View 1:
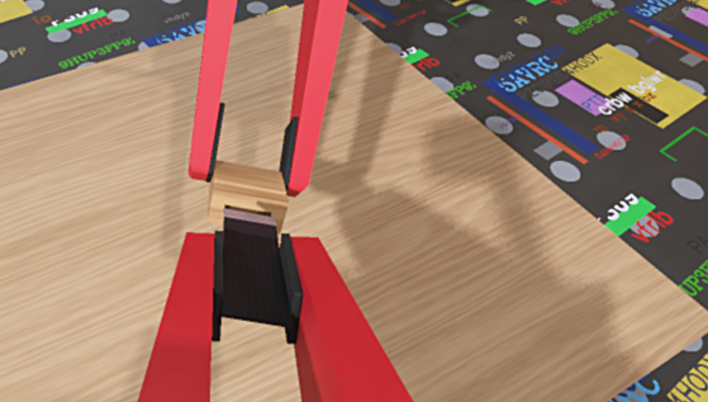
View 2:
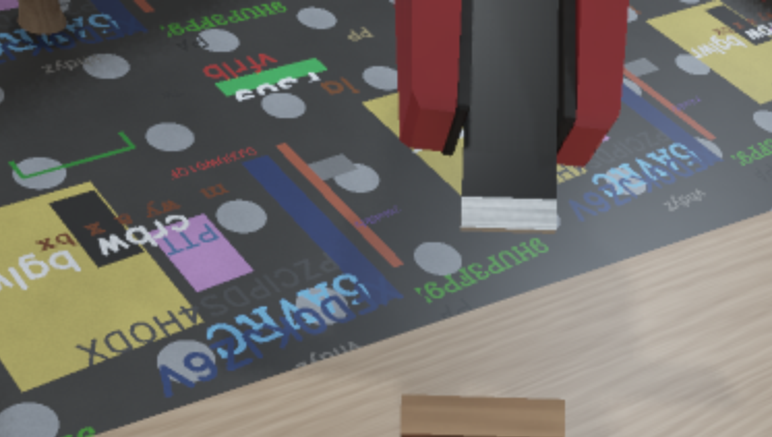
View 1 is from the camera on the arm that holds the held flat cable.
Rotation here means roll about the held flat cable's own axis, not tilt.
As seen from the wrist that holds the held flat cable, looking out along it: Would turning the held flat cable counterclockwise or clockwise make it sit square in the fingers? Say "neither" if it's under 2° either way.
Counterclockwise
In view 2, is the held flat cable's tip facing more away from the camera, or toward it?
Toward
